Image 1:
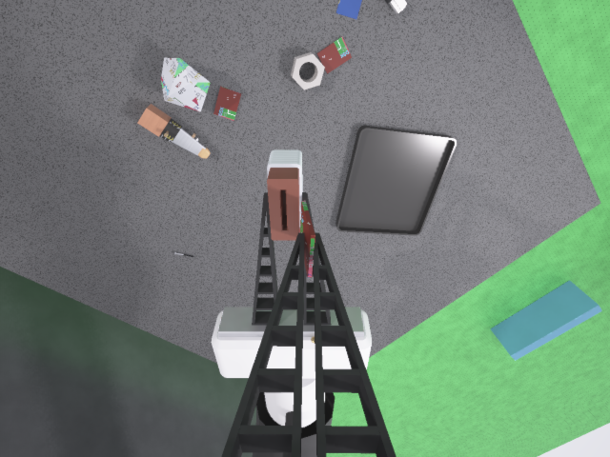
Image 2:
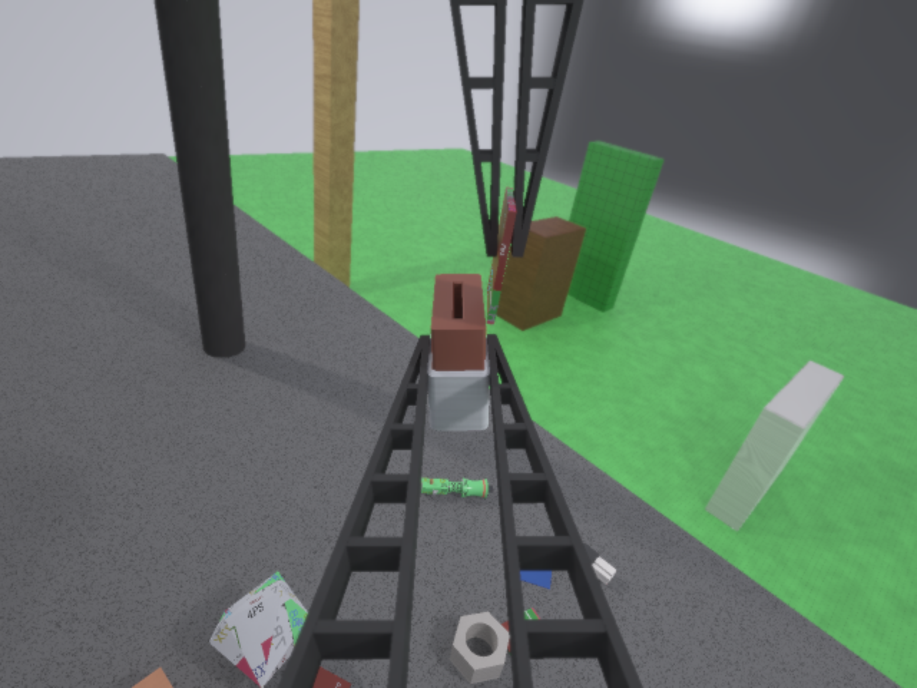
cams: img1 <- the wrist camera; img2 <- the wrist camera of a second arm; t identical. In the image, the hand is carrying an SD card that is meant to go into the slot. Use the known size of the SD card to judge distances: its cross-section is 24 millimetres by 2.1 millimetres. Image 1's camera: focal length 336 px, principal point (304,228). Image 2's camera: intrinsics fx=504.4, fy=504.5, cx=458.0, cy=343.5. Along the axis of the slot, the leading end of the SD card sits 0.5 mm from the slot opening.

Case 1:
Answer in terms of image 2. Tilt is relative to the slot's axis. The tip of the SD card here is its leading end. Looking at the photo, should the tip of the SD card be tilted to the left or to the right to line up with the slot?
To the right.
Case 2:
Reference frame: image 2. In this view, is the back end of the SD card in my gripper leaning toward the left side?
No
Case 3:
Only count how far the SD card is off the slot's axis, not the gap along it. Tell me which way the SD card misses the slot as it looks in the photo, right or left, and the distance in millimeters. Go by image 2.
Right, 10 millimeters
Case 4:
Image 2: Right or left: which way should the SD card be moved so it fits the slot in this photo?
left
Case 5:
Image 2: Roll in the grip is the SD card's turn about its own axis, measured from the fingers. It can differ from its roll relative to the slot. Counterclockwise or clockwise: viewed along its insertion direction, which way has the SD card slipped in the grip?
It has slipped clockwise in the grip.
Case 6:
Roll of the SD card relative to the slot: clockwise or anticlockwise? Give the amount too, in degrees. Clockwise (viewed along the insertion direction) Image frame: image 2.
Clockwise, 3 degrees
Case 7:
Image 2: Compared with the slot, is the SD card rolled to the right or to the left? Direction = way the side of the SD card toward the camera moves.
Left
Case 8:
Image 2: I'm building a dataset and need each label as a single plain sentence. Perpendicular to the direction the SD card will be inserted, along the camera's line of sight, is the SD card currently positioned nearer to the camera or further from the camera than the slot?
It is positioned nearer to the camera.
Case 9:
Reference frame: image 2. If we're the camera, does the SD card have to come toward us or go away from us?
away from us
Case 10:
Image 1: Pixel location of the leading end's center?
(302,220)
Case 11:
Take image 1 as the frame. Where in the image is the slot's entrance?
(283,211)
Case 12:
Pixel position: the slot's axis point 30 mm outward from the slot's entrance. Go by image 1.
(280,245)
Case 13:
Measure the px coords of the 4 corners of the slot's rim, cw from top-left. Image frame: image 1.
(280,190), (285,190), (287,230), (282,230)
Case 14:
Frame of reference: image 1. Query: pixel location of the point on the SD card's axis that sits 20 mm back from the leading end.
(307,242)
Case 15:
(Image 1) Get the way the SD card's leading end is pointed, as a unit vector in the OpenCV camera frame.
[-0.13, -0.54, 0.83]
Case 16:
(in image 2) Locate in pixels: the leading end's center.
(490,305)
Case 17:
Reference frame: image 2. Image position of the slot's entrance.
(458,299)
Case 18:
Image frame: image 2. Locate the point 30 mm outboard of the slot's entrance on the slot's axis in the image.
(457,201)
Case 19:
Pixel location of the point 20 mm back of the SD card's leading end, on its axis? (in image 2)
(502,241)
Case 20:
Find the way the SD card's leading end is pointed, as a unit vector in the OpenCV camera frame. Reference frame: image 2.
[-0.14, 0.85, 0.51]
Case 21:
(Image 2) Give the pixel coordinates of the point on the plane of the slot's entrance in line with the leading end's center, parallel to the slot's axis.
(490,307)
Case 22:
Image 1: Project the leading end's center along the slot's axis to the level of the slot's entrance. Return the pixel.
(302,219)
